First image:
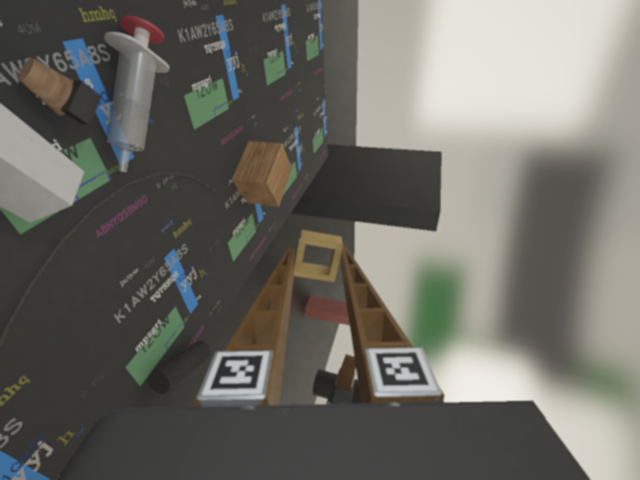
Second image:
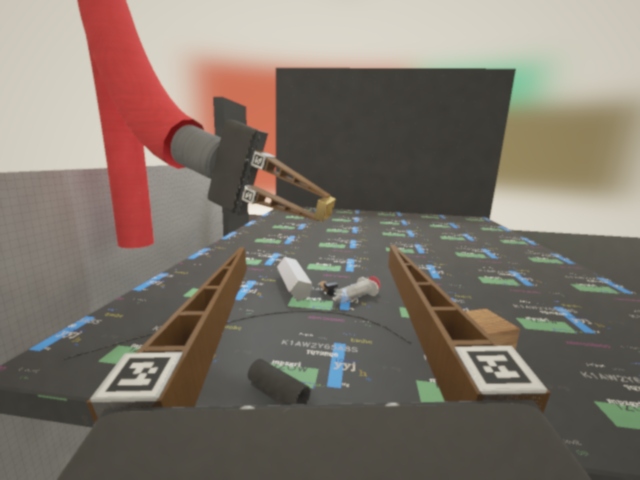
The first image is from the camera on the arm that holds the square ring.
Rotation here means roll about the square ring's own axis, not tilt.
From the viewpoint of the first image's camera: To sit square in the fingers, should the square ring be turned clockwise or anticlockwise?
Anticlockwise
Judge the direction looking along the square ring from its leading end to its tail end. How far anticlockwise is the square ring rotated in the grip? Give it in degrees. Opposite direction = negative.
+11
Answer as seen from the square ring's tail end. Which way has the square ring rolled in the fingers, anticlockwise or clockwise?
Clockwise
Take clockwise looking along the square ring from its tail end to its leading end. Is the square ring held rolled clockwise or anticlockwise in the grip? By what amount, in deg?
Clockwise, 11 degrees
